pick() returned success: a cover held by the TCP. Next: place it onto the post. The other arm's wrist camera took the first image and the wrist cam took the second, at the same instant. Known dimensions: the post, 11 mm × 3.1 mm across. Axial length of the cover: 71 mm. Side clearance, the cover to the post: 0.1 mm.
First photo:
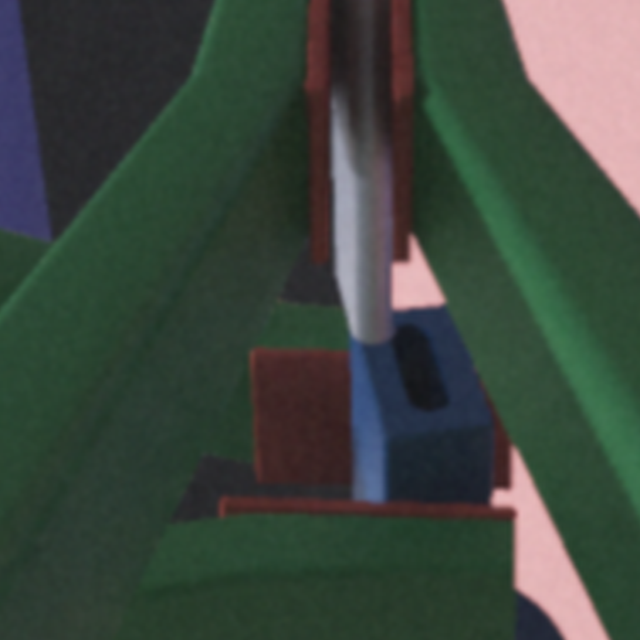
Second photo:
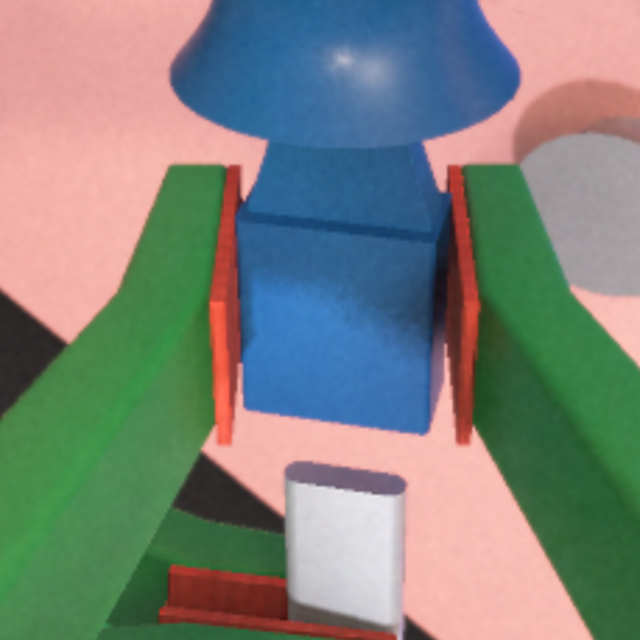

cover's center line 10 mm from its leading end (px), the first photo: (419, 470)
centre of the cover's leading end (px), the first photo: (419, 366)
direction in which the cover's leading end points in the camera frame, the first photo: [-0.01, -0.90, -0.44]
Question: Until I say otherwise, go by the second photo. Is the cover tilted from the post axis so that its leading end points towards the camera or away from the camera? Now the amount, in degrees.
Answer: 0°
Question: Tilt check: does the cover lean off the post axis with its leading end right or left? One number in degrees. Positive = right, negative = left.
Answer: 0
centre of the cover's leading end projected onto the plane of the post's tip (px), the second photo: (344, 448)
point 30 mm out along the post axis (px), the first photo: (369, 606)
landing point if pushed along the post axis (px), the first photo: (419, 302)
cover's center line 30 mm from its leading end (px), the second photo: (344, 82)
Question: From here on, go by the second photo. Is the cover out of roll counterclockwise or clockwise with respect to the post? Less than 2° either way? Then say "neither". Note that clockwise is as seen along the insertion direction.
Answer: neither
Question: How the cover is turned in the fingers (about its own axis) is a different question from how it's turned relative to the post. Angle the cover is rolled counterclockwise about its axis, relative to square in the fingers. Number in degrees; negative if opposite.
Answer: -13
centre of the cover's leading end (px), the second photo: (344, 396)
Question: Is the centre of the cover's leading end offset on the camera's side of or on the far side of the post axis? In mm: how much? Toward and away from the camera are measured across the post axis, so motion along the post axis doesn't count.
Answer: far side, 4.1 mm
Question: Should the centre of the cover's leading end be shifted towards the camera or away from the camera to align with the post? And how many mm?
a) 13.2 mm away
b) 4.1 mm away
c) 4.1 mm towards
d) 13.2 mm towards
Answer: c
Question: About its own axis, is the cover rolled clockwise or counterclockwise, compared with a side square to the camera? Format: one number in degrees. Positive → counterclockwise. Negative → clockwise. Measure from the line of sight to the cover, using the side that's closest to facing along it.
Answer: -13
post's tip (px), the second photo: (345, 478)
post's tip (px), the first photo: (364, 301)
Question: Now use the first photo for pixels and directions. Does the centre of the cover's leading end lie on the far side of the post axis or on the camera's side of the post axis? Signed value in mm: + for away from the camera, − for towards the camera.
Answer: -0.3
